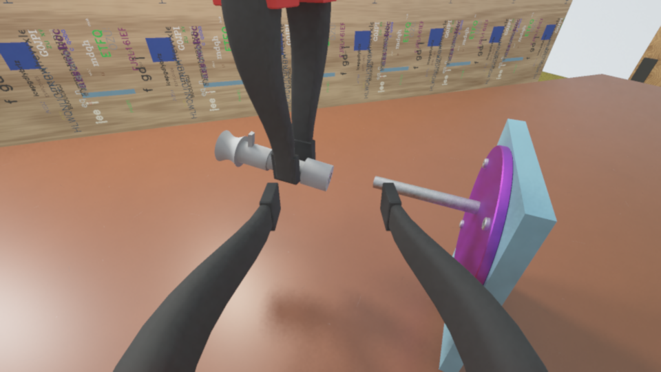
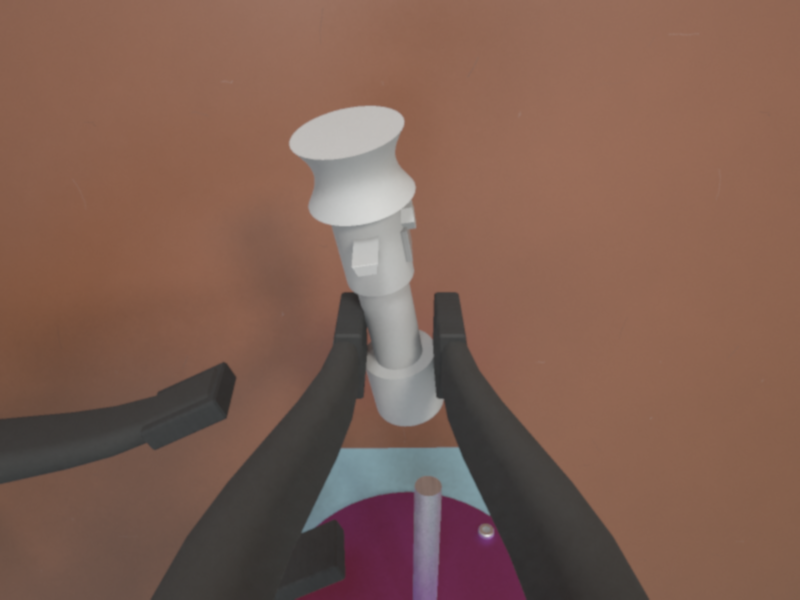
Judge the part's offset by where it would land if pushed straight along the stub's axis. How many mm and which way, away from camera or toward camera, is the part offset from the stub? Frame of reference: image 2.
2.3 mm away from the camera.
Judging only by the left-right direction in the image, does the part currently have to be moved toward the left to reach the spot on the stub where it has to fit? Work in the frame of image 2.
No
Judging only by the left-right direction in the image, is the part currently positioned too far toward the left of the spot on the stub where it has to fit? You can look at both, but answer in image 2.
Yes
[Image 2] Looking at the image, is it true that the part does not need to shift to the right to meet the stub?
No
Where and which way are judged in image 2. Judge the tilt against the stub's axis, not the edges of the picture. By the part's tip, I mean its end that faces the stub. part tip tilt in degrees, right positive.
9
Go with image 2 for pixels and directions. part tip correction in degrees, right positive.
-9
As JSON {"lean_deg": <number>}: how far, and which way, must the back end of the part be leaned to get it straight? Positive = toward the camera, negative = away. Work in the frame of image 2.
{"lean_deg": -11}
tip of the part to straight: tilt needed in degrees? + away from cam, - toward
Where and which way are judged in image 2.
-11°
